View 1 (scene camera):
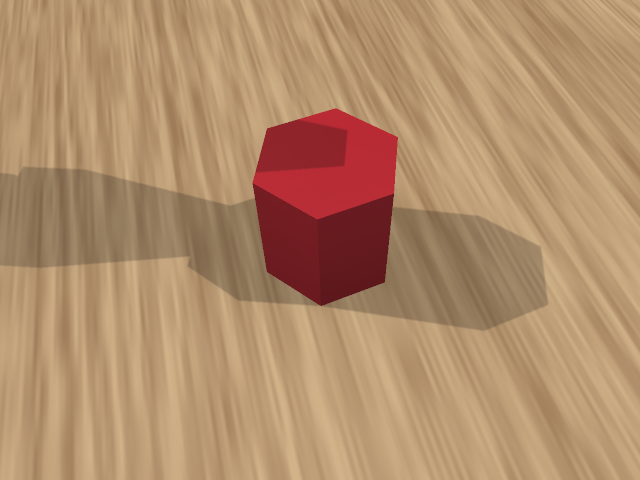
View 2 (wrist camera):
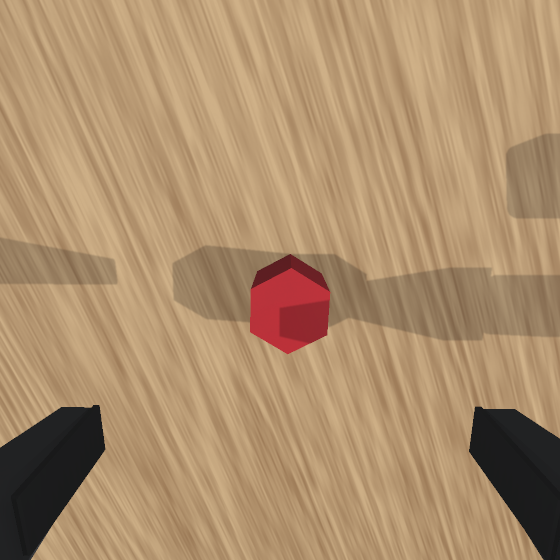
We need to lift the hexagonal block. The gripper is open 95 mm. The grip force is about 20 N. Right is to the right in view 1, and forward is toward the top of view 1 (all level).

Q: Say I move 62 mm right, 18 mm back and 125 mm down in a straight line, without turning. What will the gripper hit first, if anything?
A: The hexagonal block
